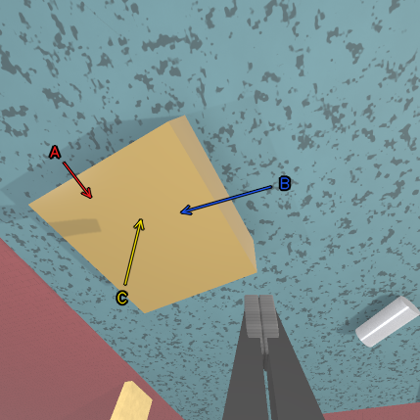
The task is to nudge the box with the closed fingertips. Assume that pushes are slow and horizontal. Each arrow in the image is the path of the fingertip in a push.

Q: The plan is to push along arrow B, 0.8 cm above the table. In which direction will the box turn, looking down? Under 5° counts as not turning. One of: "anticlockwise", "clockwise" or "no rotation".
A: no rotation
